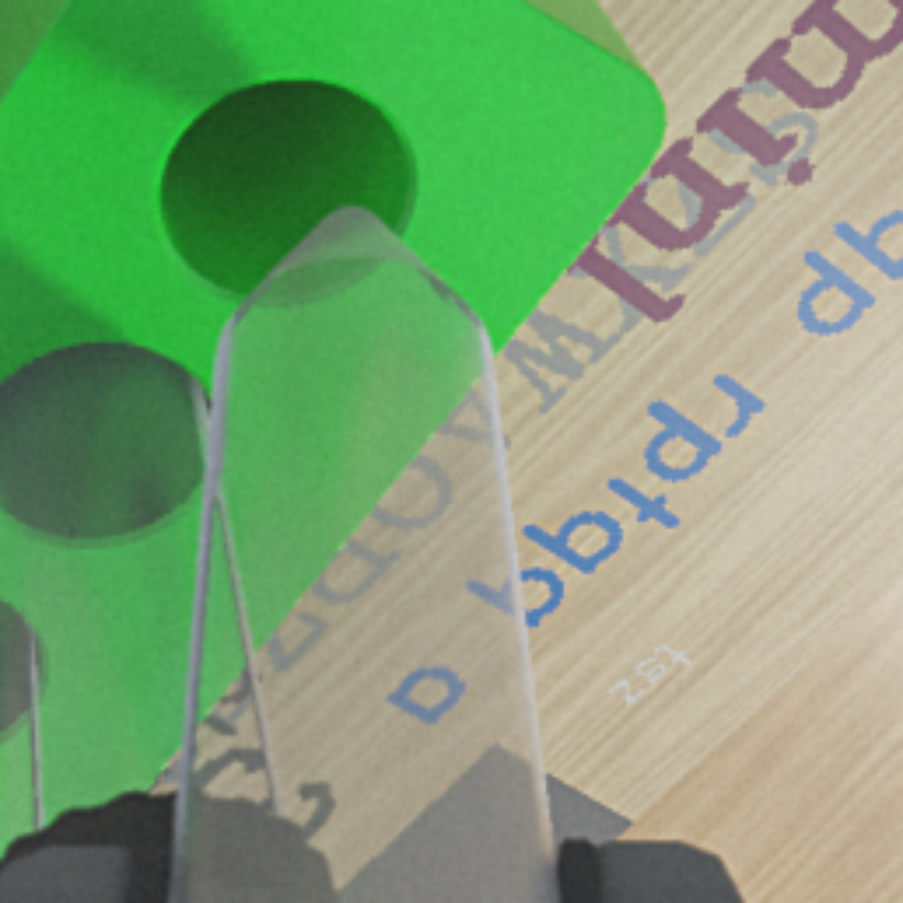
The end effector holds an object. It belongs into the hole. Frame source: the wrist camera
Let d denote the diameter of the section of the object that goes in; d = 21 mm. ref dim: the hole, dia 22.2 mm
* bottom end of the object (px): (351, 233)
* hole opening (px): (286, 195)
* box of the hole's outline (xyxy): [159, 82, 410, 301]
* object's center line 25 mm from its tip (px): (355, 424)
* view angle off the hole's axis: 32°
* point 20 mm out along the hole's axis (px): (325, 325)
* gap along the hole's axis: 7.6 mm
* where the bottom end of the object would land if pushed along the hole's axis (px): (335, 187)
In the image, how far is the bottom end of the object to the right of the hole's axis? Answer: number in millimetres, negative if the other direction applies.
+4.3
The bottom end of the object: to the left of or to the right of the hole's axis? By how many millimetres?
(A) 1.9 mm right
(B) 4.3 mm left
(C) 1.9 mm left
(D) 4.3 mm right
D
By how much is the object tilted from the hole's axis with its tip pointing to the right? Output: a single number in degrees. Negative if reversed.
+10
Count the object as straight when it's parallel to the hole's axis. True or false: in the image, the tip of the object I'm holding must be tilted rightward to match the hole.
False
